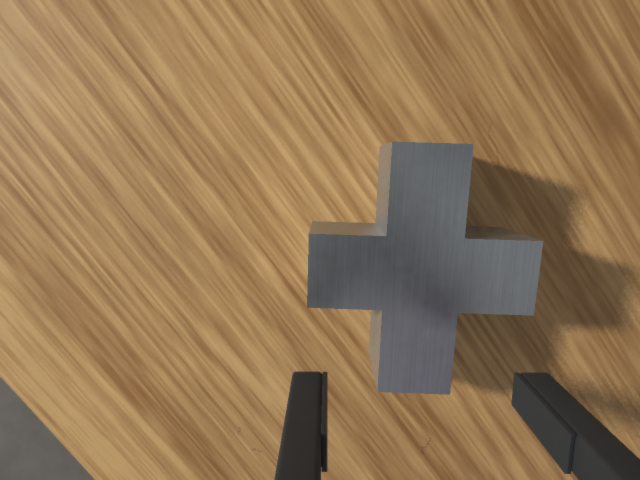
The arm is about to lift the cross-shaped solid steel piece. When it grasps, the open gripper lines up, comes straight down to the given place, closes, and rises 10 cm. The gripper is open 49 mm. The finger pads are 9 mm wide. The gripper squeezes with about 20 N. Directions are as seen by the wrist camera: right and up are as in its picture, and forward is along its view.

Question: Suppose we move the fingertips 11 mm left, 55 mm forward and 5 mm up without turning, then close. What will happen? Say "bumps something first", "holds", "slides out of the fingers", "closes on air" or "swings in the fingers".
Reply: bumps something first
